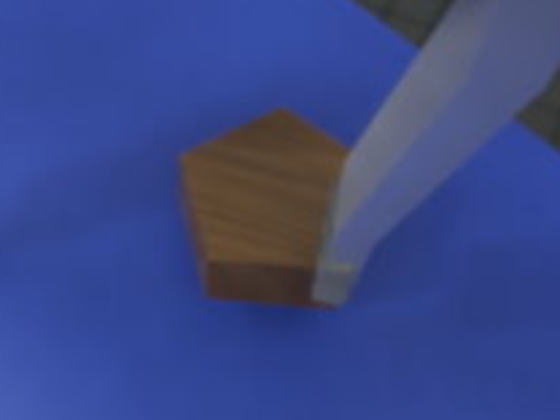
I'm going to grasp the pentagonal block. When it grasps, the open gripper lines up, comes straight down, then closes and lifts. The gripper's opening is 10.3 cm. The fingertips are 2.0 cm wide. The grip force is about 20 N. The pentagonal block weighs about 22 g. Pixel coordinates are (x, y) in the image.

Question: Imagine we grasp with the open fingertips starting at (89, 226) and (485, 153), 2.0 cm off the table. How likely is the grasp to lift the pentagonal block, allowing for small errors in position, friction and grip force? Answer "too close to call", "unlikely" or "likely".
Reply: too close to call
